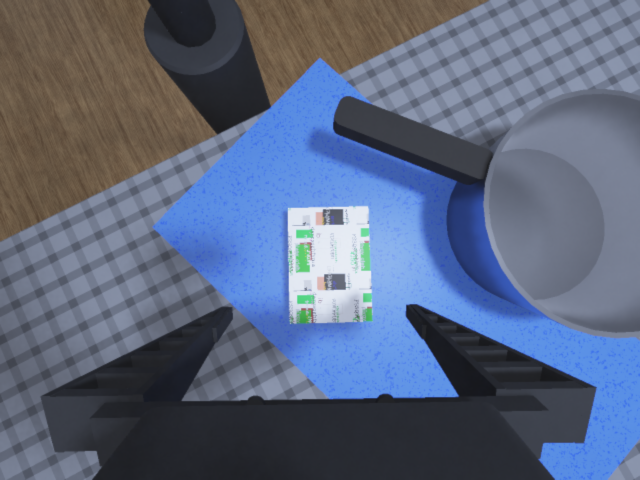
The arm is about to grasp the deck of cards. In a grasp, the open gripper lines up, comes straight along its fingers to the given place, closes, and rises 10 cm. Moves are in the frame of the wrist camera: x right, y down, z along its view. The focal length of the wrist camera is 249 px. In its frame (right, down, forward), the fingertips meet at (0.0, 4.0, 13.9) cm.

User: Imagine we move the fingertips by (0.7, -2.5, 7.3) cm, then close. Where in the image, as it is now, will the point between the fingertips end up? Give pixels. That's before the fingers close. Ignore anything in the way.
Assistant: (328, 256)

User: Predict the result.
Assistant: It's held firmly, and lifts cleanly.
